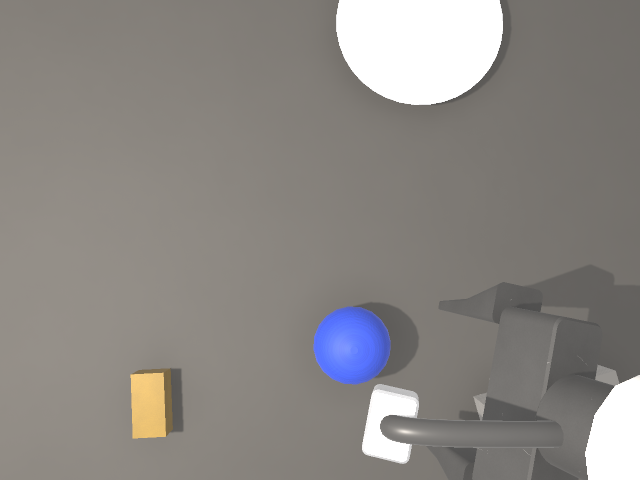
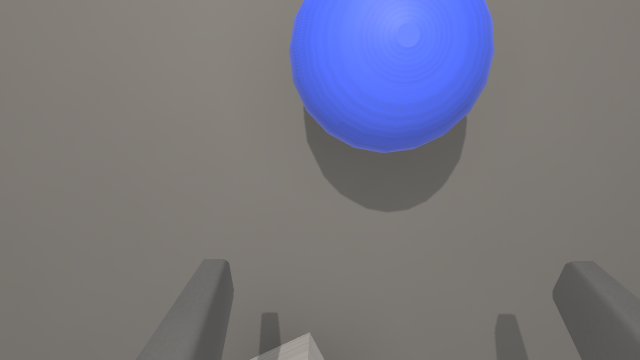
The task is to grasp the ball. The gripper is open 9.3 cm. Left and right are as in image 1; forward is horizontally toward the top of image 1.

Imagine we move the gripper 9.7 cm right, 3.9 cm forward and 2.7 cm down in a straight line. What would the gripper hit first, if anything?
Nothing
